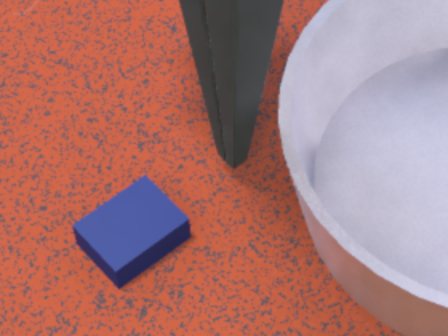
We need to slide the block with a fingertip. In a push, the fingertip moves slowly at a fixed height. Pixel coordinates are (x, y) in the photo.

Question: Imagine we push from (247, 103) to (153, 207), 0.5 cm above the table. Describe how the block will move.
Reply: It slides along with almost no turn.
